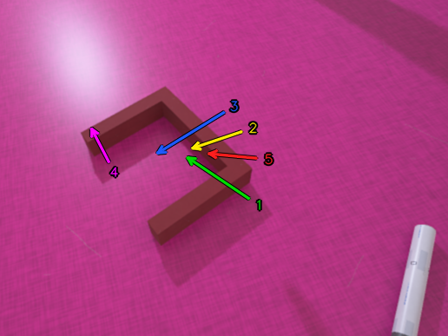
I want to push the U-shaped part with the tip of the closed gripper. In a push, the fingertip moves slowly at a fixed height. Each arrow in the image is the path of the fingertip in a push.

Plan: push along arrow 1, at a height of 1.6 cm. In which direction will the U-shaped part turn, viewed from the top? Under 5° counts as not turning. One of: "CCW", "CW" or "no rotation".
no rotation
